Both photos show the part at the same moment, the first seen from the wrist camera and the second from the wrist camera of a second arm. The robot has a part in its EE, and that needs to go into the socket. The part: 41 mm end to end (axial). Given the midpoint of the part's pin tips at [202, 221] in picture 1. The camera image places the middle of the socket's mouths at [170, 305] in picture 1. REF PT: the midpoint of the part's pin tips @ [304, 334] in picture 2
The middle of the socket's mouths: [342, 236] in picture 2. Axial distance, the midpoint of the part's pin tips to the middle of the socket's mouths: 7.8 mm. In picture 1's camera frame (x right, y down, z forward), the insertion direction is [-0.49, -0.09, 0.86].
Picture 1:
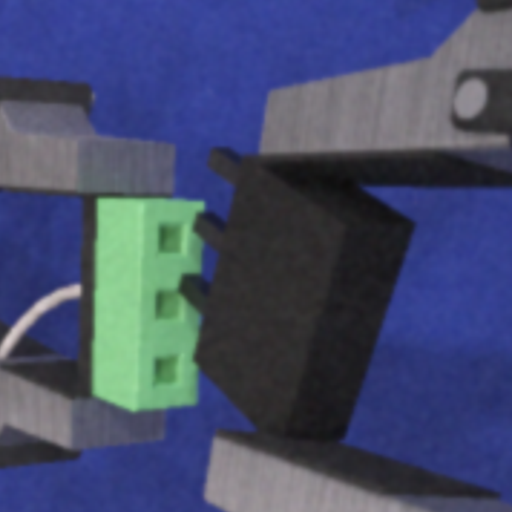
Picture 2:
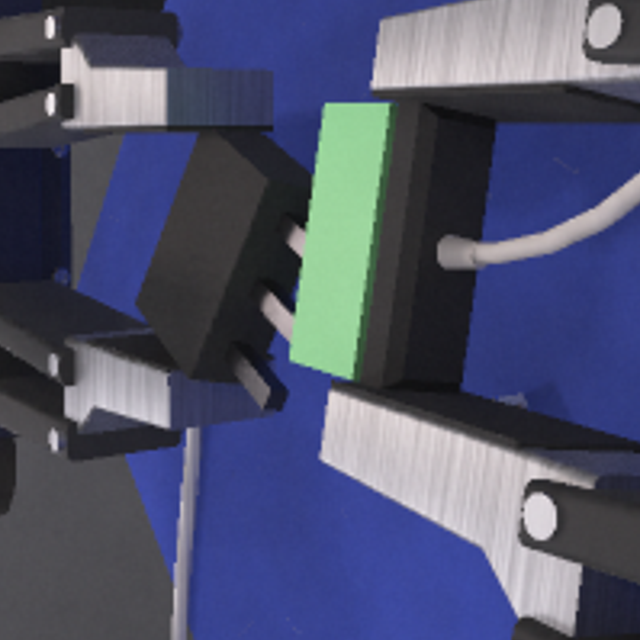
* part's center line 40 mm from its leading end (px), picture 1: [342, 338]
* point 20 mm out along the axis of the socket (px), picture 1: [235, 320]
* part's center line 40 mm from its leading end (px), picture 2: [200, 221]
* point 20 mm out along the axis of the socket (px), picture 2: [270, 226]
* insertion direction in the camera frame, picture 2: [0.50, 0.04, -0.86]
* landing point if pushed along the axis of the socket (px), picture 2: [333, 342]
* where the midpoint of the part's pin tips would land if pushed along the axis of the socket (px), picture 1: [178, 218]

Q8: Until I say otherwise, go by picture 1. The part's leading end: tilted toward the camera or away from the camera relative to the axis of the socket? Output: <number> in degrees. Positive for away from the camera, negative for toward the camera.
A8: -3.3

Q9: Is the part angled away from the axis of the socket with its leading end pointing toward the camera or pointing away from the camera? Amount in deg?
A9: toward, 3.3 deg

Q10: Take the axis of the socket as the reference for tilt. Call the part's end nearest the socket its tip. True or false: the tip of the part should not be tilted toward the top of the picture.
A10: True

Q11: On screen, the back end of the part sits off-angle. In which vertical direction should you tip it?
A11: Up

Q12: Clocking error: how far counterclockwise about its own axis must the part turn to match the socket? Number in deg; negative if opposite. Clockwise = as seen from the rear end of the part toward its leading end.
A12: -1.8

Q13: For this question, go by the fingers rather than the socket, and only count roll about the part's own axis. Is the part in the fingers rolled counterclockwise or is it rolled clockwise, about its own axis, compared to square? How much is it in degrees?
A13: counterclockwise, 11.7 deg

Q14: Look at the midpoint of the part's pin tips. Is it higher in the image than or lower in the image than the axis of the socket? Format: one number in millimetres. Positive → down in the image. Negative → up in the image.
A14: -15.7

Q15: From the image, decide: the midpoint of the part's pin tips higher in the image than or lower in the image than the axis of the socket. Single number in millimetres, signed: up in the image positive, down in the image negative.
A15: 15.7

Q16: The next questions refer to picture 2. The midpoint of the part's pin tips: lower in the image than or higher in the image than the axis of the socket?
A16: lower

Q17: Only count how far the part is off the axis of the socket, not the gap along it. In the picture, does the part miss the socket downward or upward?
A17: It misses downward in the picture.
